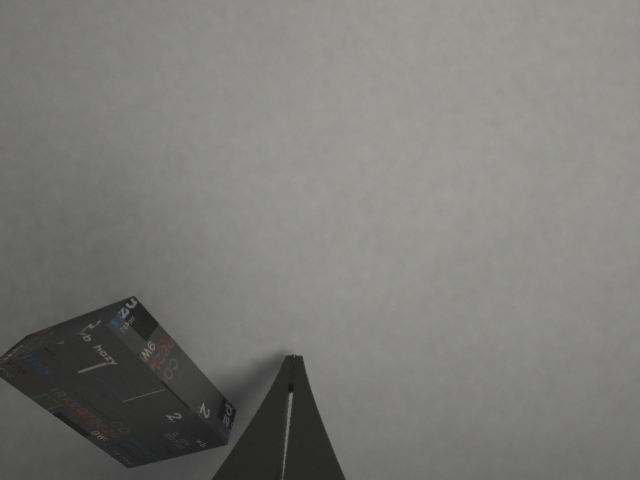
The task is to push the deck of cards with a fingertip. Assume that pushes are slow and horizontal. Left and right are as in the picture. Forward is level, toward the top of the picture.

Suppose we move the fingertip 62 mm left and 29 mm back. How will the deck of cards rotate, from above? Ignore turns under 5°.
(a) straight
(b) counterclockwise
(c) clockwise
c
